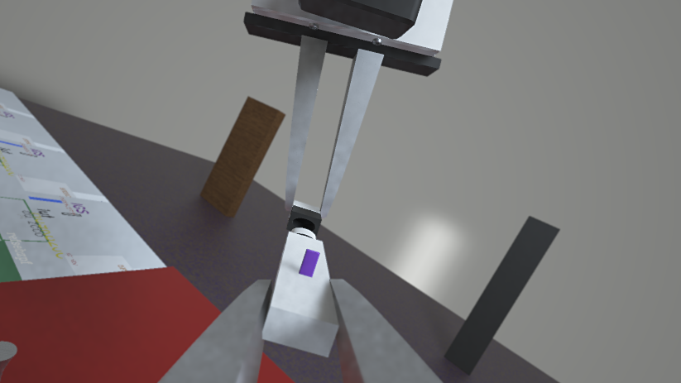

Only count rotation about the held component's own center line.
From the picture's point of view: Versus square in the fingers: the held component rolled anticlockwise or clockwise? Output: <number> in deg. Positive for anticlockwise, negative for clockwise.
-17
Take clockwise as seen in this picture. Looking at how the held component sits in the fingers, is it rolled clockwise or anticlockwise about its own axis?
Clockwise
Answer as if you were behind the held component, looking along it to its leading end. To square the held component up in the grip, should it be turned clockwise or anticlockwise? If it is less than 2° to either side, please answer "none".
Anticlockwise
